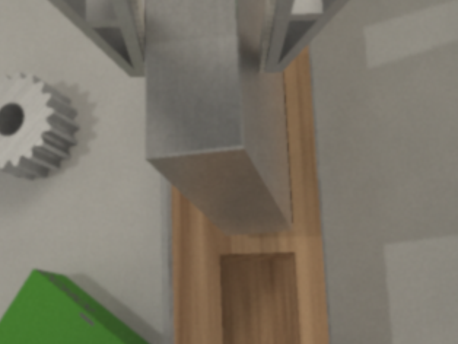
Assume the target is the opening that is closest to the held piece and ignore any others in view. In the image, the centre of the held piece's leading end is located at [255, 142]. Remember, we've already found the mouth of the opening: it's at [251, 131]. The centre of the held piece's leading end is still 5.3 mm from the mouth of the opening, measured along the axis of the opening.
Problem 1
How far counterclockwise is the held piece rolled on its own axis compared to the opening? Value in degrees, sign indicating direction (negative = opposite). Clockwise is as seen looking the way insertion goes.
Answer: 0
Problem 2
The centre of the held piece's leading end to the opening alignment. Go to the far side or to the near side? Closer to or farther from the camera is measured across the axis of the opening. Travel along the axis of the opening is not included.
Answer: far side
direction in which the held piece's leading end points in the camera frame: [0.24, 0.24, 0.94]
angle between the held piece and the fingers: 13°
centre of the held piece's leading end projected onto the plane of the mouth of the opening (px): [253, 149]
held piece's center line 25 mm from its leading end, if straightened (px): [261, 103]
